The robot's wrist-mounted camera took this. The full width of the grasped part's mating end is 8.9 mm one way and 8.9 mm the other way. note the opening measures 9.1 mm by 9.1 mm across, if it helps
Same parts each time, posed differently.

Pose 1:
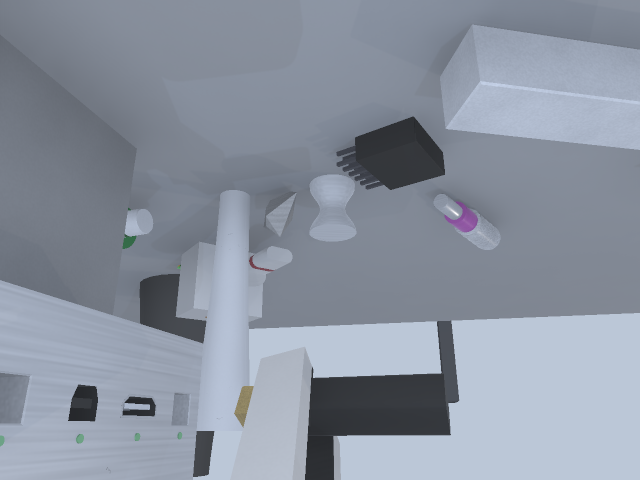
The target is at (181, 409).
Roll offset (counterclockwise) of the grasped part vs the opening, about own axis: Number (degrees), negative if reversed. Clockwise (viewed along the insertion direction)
-30

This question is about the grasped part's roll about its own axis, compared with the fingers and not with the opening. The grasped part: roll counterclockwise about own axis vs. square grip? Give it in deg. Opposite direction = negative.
19

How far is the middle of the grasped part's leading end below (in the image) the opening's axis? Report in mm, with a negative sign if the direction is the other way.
0.2

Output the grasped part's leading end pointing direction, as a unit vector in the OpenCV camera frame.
[-0.96, 0.10, 0.25]

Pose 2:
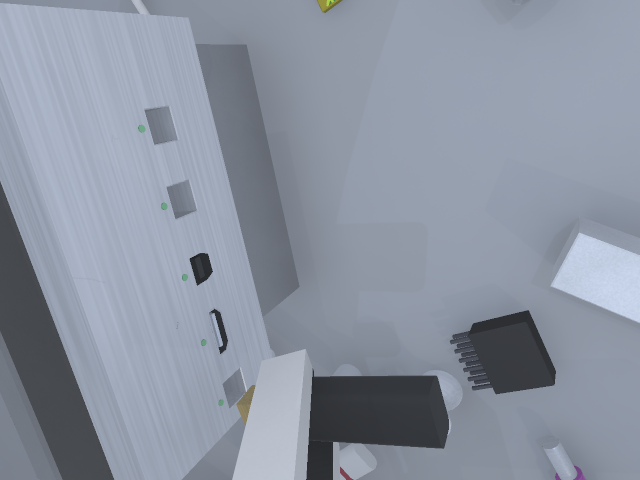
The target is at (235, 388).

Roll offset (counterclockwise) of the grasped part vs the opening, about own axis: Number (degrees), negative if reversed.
4

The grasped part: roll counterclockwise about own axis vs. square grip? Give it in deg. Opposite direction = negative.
0

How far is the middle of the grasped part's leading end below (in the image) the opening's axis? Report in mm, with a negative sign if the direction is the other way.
4.8

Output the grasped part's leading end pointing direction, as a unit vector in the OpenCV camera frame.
[-0.88, 0.13, 0.46]

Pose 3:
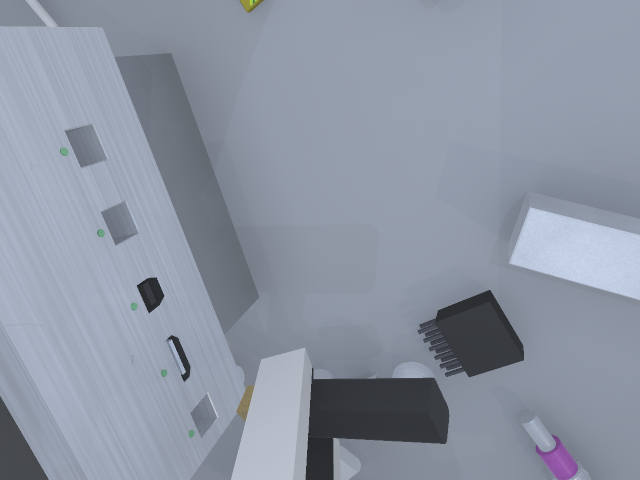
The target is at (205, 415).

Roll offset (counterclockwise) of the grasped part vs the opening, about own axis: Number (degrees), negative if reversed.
19

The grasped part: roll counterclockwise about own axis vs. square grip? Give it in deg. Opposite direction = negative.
19

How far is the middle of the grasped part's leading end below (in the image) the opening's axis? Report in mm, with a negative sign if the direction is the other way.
-2.3

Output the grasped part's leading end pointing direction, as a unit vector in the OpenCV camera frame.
[-0.88, 0.13, 0.46]

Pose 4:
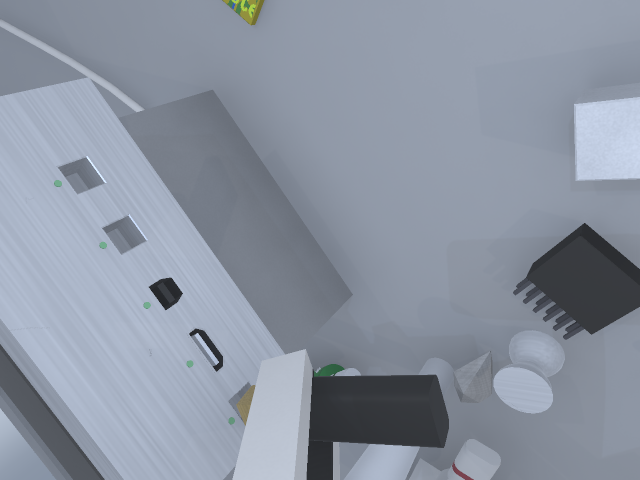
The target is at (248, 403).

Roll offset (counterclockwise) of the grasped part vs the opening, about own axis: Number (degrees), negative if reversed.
0

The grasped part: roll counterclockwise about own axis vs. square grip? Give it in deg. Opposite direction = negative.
0

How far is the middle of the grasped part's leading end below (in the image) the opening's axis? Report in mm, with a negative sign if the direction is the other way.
1.1

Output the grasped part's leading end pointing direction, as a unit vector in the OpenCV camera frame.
[-0.88, 0.13, 0.46]
